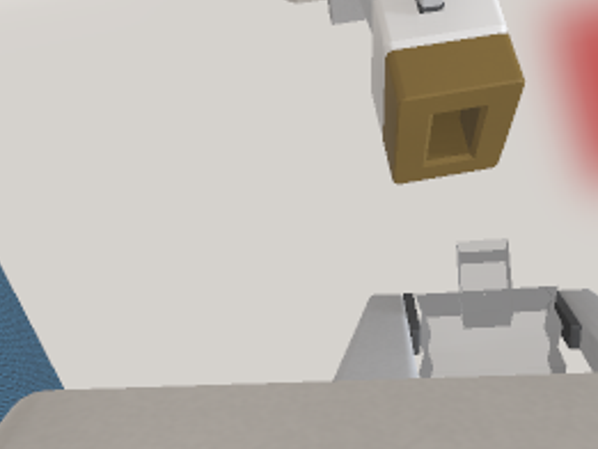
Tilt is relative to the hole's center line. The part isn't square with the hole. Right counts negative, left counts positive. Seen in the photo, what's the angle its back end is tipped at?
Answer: 11°

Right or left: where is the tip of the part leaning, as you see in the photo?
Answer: right

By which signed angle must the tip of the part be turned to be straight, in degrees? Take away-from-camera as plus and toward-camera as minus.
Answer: +5°

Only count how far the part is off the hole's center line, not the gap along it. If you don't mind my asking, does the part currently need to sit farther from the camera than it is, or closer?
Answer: closer
